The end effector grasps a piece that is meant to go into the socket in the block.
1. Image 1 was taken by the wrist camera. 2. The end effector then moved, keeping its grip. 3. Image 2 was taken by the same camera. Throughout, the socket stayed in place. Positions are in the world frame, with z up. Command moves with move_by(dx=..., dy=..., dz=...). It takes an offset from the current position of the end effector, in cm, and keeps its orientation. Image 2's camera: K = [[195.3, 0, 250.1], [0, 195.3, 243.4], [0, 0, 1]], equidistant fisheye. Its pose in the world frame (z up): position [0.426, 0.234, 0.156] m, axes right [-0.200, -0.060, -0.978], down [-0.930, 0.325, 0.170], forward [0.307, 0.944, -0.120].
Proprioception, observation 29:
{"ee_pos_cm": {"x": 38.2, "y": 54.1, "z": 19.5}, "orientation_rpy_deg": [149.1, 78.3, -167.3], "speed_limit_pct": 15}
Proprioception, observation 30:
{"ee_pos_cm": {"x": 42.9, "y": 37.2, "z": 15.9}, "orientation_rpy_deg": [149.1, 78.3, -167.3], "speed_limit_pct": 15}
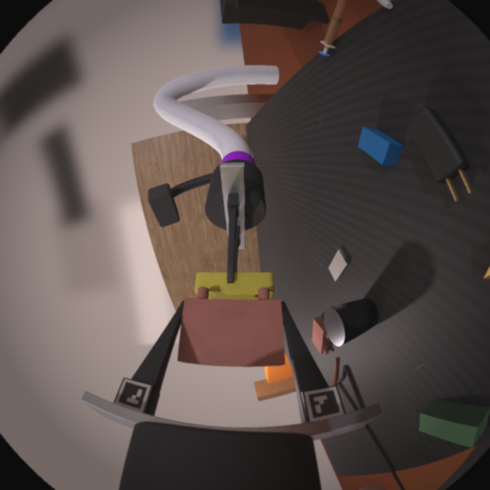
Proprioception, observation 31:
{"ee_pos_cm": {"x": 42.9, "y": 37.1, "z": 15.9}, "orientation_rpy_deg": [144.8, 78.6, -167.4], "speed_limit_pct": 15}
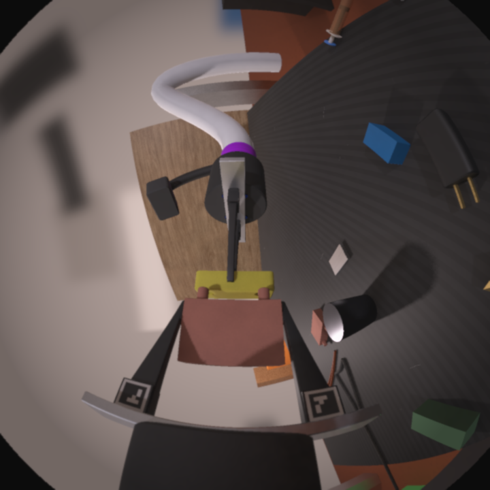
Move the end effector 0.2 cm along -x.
move_by(dx=-0.2, dy=0.0, dz=0.0)
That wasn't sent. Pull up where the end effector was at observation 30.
{"x": 42.9, "y": 37.2, "z": 15.9}
